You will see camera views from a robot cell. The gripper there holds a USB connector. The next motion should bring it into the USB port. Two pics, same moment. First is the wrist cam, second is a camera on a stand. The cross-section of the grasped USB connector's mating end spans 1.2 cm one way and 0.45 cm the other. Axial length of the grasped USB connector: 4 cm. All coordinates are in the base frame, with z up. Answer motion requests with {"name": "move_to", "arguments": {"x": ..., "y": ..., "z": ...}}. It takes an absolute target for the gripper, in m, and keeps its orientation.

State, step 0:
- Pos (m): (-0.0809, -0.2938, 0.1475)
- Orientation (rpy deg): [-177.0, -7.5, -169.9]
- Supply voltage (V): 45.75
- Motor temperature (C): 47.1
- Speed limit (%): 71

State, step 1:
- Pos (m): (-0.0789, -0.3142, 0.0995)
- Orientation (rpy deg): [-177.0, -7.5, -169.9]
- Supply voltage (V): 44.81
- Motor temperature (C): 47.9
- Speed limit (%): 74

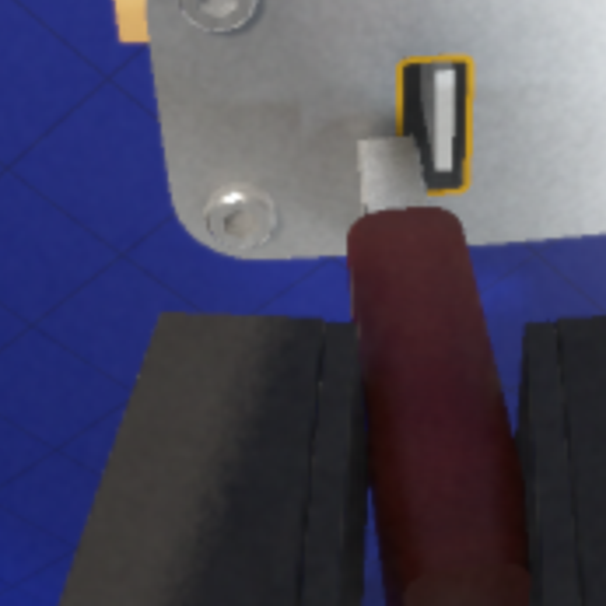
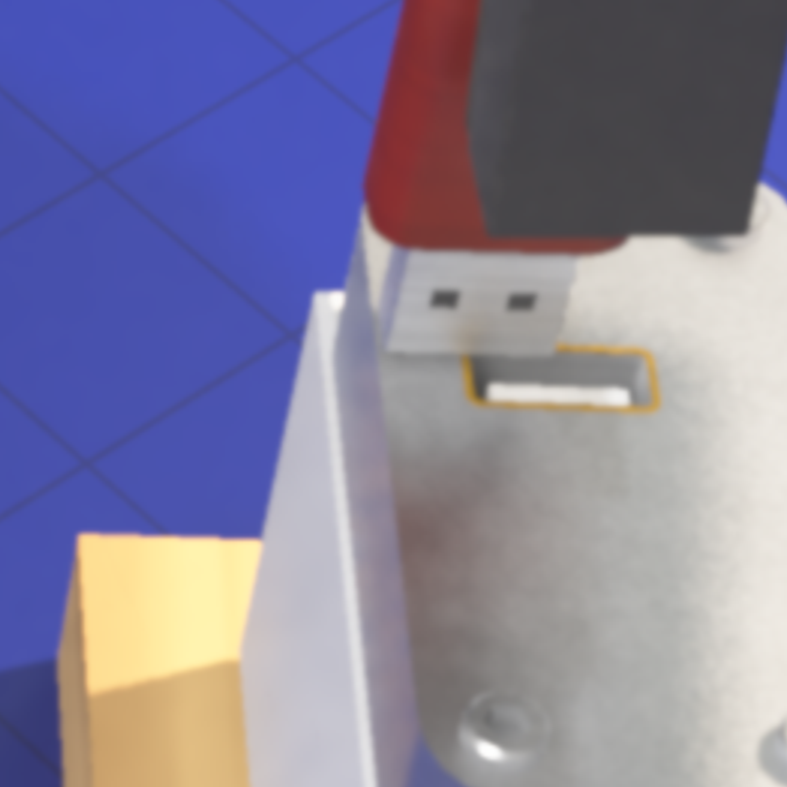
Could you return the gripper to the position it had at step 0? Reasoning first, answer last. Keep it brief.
Now at (-0.0789, -0.3142, 0.0995)
Move by (-0.0020, 0.0204, 0.0480)
x: -0.0789 - 0.0020 = -0.0809
y: -0.3142 + 0.0204 = -0.2938
z: 0.0995 + 0.0480 = 0.1475
Answer: {"name": "move_to", "arguments": {"x": -0.0809, "y": -0.2938, "z": 0.1475}}
